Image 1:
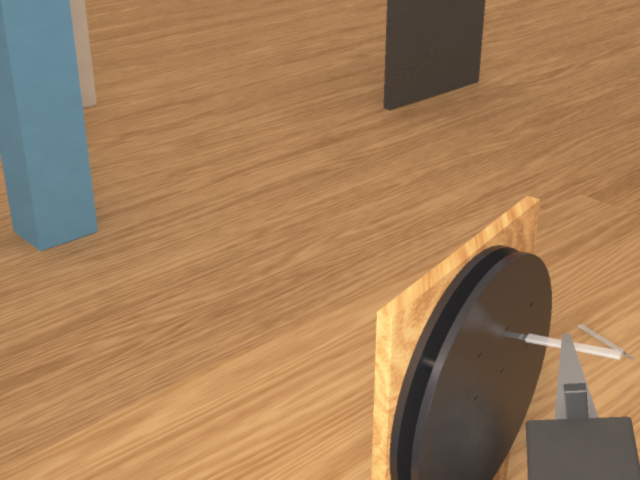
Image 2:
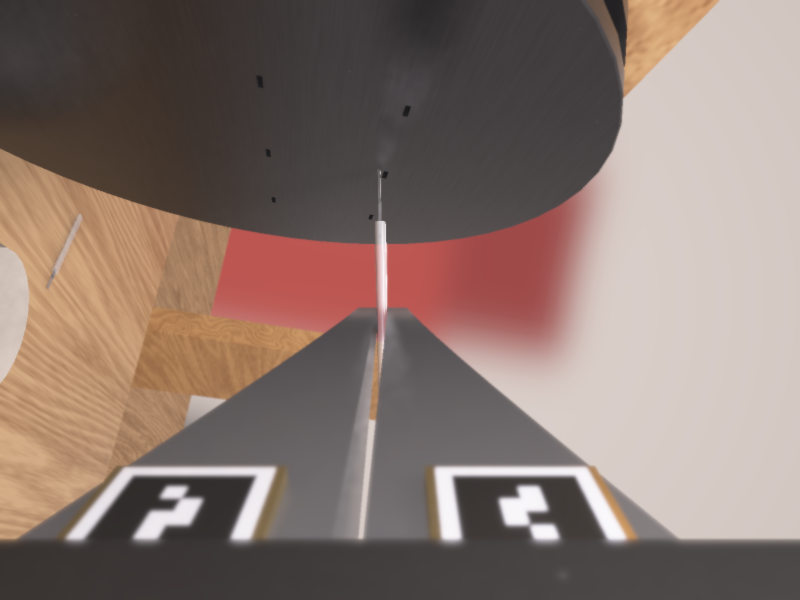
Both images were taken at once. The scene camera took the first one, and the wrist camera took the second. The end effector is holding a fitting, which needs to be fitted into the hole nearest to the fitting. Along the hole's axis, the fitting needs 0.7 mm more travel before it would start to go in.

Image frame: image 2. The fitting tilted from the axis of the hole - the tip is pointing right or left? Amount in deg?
left, 9°
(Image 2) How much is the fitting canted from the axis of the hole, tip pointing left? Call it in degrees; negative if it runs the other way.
9
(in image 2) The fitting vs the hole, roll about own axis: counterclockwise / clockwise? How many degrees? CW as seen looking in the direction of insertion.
Unclear from this view: probably between 15° clockwise and 16° counterclockwise. A closer look or another angle would help.
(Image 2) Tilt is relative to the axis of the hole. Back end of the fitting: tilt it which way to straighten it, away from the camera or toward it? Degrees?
Toward the camera, 2°
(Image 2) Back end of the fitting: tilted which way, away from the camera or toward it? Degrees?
Away from the camera, 2°
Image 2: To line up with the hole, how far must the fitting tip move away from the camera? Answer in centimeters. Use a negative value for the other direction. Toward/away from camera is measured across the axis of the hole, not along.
0.3
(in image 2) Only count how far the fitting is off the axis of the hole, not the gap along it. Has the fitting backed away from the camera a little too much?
No
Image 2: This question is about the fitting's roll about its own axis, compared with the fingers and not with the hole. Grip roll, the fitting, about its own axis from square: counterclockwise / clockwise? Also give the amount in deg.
Unclear from this view: somewhere between 25° clockwise and 6° counterclockwise. A closer look or another angle would help.
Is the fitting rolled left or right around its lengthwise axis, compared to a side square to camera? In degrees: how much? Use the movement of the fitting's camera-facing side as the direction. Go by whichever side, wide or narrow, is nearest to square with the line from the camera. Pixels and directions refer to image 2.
Unclear from this view: probably between 13° left and 17° right. A closer look or another angle would help.
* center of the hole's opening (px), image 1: (506, 328)
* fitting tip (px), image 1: (505, 333)
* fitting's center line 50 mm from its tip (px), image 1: (586, 349)
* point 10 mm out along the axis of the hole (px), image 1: (522, 334)
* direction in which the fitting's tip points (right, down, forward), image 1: [-0.81, -0.12, 0.58]
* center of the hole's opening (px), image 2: (385, 174)
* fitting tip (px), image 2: (379, 171)
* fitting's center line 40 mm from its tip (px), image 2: (382, 325)
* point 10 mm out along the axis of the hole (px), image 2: (379, 210)
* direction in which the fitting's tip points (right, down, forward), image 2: [-0.03, -0.99, 0.17]
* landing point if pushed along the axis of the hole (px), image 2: (379, 169)
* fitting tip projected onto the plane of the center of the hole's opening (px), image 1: (504, 333)
